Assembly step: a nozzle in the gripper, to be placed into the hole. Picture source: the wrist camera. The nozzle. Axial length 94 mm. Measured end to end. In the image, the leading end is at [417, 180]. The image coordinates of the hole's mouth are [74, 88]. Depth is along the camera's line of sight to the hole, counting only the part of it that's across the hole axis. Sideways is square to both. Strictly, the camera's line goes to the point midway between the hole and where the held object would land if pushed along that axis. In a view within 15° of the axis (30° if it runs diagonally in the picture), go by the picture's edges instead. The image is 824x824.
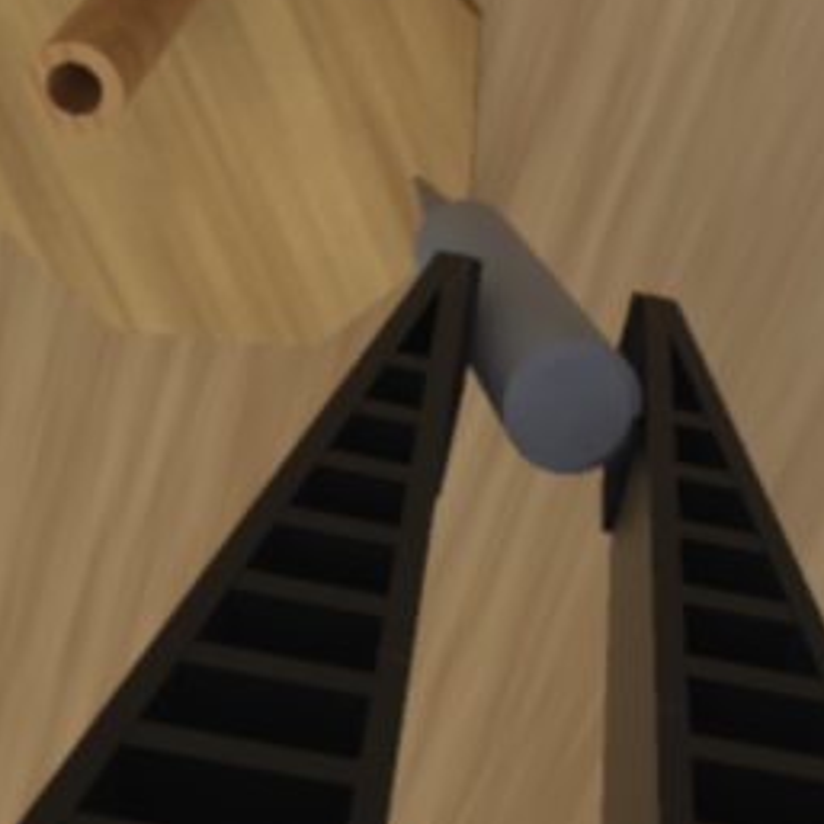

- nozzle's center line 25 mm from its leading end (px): [446, 222]
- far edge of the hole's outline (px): [63, 111]
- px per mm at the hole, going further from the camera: 8.0
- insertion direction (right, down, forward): [0.05, -0.51, 0.86]
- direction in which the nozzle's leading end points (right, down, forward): [-0.20, -0.30, 0.93]
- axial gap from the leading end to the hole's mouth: 0.3 mm
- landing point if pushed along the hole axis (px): [418, 179]
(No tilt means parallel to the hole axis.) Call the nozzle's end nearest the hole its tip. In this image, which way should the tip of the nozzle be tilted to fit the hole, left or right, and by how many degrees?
Right, 6 degrees
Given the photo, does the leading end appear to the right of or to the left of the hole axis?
right
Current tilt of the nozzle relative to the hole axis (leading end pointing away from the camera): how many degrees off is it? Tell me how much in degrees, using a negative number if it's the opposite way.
+19
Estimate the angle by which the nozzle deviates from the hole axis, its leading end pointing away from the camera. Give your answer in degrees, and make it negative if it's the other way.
+19
